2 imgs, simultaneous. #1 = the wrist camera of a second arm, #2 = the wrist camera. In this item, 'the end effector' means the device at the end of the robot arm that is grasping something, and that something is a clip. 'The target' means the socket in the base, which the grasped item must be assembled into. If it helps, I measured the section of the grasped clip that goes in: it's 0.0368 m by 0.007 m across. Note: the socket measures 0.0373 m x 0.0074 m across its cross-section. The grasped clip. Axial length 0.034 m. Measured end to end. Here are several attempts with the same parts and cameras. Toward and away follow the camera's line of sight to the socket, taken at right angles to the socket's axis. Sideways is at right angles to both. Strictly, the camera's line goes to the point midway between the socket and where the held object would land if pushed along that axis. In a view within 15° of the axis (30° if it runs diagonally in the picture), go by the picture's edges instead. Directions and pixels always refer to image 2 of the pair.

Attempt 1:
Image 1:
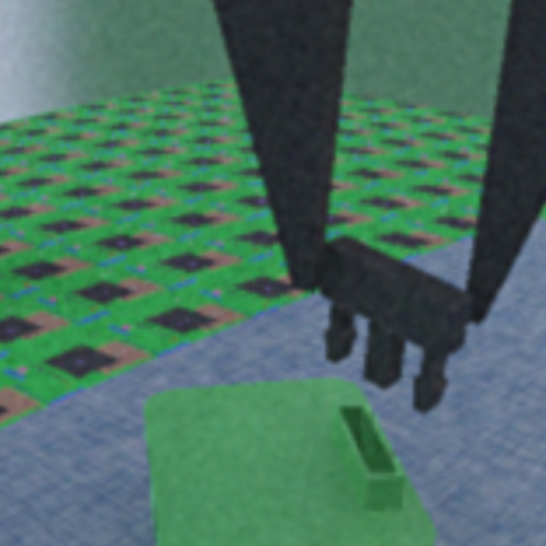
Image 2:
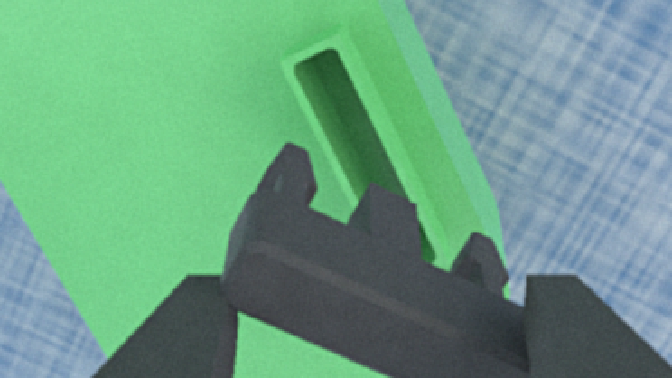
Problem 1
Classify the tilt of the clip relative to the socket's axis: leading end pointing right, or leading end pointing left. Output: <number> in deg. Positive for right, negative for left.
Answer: -5

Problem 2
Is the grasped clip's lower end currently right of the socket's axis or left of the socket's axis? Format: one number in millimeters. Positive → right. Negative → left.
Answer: 3.2

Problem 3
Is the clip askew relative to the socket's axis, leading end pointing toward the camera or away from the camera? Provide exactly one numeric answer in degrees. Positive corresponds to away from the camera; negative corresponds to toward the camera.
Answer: -9

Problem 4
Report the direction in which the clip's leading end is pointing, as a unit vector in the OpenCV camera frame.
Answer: [0.00, -0.53, 0.85]

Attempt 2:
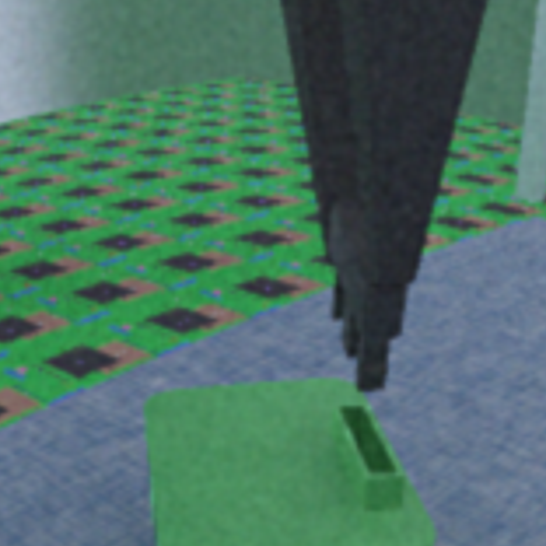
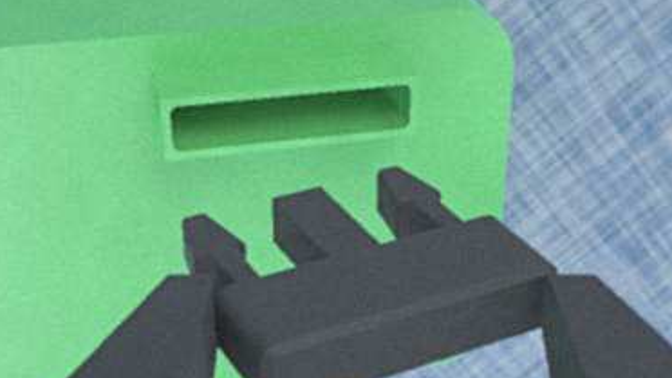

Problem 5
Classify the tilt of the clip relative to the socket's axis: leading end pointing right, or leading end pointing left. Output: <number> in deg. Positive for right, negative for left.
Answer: -13

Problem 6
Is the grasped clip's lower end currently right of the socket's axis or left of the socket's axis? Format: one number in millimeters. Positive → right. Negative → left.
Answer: -5.6

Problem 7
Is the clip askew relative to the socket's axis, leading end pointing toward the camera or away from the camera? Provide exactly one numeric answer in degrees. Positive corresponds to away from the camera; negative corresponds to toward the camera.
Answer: -7

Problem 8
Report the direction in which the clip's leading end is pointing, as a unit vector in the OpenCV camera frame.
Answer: [-0.47, -0.51, 0.72]

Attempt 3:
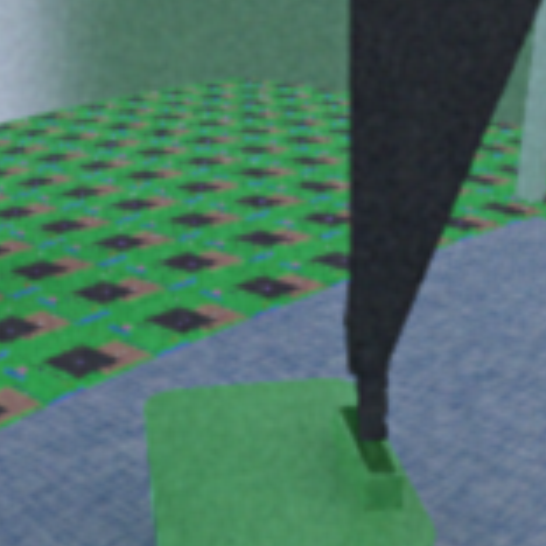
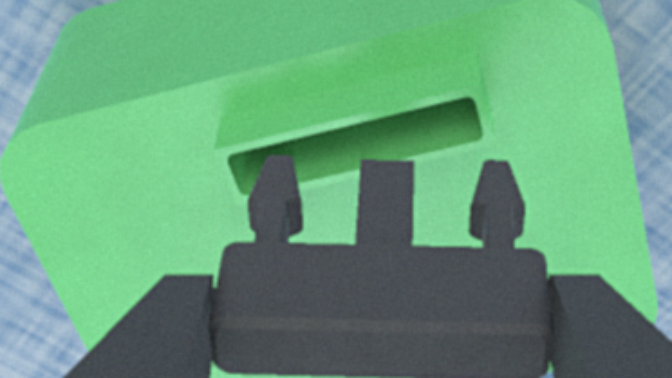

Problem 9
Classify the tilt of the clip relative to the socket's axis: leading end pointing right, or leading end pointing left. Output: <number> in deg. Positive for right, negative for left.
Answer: 1

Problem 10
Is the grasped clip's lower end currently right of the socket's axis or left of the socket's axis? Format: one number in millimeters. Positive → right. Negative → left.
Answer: 4.8

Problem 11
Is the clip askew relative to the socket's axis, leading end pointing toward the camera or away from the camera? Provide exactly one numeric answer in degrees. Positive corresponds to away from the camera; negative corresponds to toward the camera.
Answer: -7

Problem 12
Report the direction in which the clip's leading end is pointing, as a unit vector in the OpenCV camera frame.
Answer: [0.05, -0.71, 0.71]

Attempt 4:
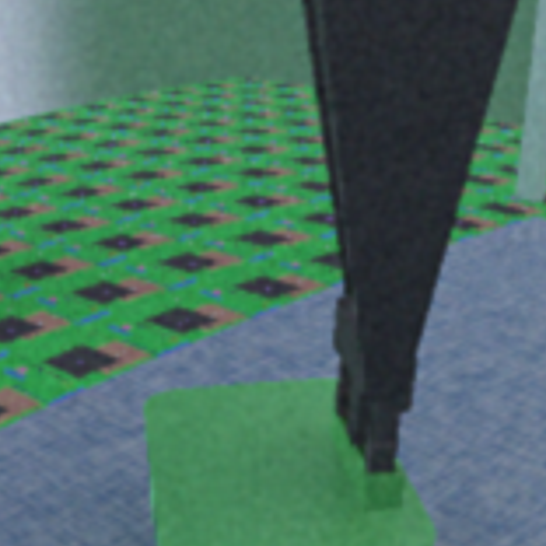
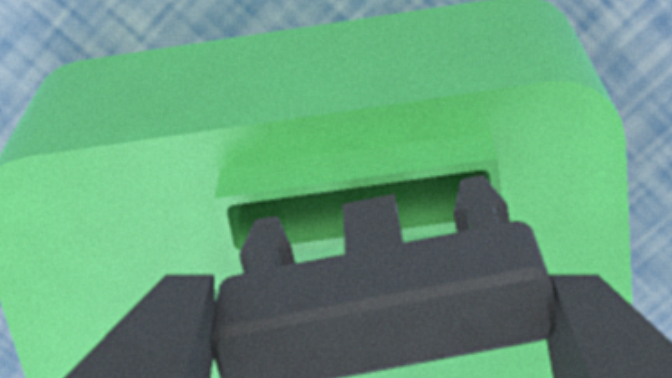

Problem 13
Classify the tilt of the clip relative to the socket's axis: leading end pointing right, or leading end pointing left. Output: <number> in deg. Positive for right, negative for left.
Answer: -1

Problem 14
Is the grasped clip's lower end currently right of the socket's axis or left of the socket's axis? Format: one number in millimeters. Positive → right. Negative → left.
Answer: 1.7

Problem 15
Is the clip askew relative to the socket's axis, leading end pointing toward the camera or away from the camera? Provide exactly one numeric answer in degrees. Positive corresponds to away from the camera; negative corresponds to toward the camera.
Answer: 2

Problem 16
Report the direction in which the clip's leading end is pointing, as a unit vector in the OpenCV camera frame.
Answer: [-0.02, -0.48, 0.88]

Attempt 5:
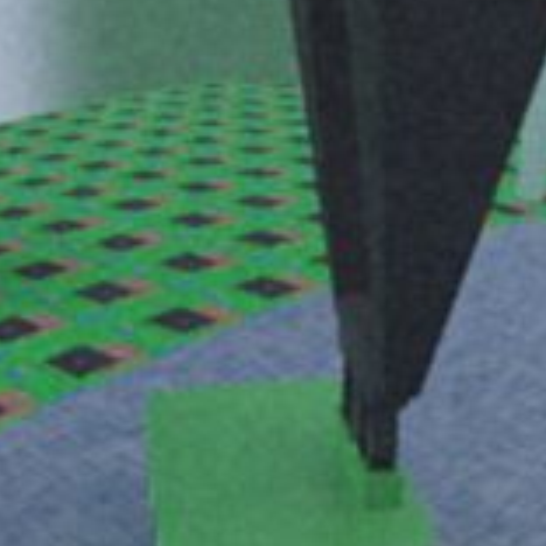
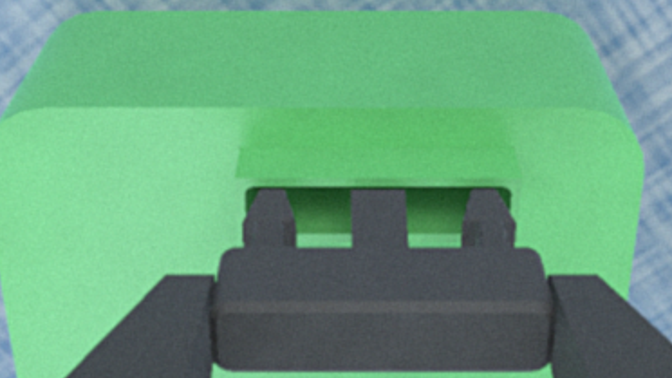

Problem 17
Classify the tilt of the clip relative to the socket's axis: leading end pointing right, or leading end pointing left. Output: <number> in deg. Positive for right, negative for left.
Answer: 0

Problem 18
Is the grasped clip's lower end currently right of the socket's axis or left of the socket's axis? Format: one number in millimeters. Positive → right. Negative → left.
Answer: 0.0

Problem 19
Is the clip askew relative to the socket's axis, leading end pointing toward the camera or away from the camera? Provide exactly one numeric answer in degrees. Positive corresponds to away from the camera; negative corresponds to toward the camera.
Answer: 0

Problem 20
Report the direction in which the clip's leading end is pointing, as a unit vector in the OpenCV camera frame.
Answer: [0.00, -0.53, 0.85]
